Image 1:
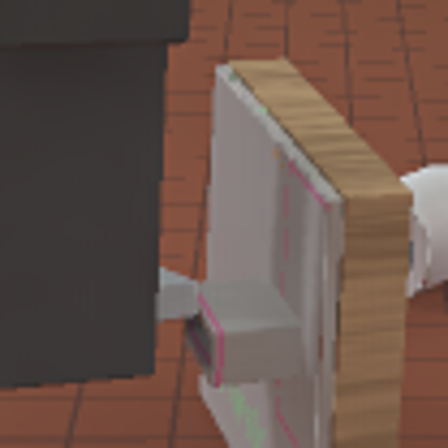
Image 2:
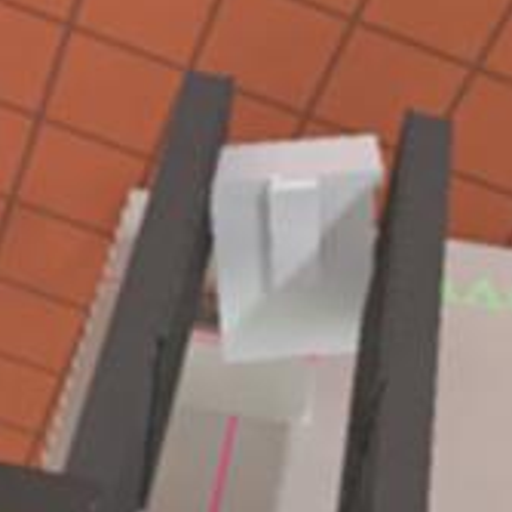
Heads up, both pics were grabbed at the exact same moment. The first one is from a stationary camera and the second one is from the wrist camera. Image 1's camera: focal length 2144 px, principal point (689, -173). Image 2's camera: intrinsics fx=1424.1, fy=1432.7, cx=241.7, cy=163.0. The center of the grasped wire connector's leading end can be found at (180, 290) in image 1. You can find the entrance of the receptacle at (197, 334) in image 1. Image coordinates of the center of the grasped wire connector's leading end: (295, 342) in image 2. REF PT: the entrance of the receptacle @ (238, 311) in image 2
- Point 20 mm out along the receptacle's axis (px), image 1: (44, 350)

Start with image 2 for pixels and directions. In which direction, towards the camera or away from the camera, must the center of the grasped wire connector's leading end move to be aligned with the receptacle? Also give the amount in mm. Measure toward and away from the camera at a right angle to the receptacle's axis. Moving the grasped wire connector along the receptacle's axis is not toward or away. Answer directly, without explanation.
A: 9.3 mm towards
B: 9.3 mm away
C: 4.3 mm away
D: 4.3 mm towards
C
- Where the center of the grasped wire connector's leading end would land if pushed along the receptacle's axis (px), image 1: (188, 289)
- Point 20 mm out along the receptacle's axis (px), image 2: (253, 167)

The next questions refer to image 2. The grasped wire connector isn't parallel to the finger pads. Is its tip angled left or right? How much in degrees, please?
9.1 deg right
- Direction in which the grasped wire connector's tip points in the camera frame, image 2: [0.05, 0.77, 0.64]
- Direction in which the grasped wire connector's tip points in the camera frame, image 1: [0.84, -0.01, 0.53]
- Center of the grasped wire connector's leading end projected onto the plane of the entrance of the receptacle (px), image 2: (294, 348)
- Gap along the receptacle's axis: 1.0 mm

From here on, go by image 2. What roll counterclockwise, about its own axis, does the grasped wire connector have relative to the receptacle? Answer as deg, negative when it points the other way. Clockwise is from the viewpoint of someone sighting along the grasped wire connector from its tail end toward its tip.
12.6
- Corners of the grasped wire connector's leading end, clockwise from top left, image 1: (162, 266), (198, 281), (199, 314), (163, 299)

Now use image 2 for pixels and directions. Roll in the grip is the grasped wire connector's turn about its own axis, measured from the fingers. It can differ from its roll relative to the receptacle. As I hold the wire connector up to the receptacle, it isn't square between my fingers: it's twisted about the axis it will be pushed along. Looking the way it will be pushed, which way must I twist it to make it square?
Clockwise

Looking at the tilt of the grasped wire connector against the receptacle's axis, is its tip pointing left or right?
Right

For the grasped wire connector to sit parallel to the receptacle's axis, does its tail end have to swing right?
Yes
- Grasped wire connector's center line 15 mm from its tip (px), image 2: (292, 234)

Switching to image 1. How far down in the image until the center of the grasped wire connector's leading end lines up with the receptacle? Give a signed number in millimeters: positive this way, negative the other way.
6.1
